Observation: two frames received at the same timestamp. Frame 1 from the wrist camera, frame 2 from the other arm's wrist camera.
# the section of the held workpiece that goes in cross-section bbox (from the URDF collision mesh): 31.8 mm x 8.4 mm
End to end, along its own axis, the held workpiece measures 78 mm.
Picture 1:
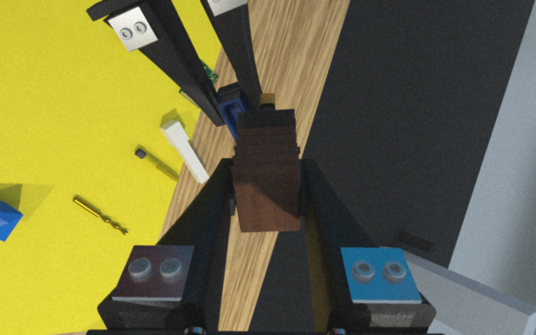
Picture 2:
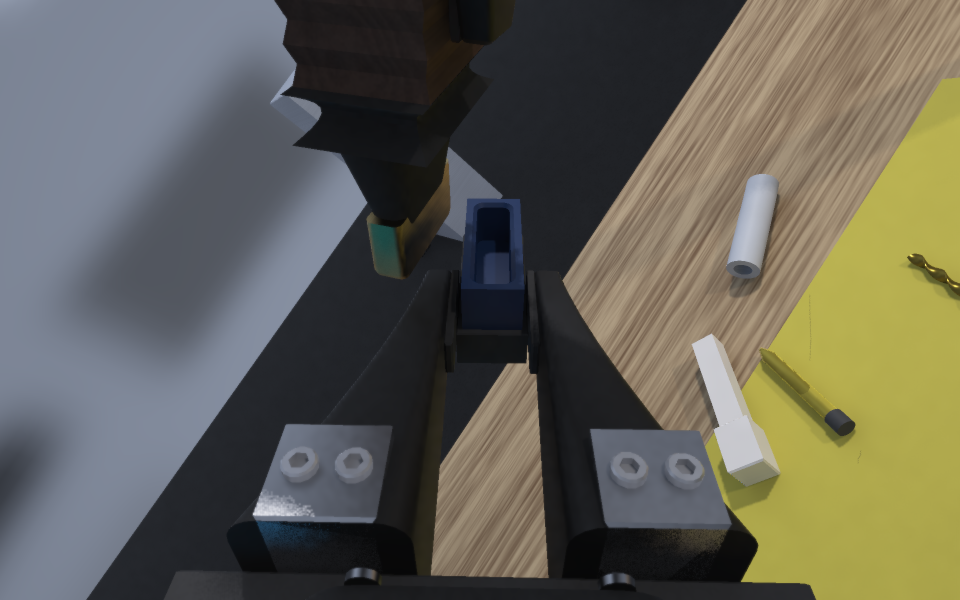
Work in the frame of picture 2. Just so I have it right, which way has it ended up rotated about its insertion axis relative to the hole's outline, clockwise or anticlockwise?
Clockwise
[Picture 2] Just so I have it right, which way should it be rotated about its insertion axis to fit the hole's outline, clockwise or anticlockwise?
Anticlockwise
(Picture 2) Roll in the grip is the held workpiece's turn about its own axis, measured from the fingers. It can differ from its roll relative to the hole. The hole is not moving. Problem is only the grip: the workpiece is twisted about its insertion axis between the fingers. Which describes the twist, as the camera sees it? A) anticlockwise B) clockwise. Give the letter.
A
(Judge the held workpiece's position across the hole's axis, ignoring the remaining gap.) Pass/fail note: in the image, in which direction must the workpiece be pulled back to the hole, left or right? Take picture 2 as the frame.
Right
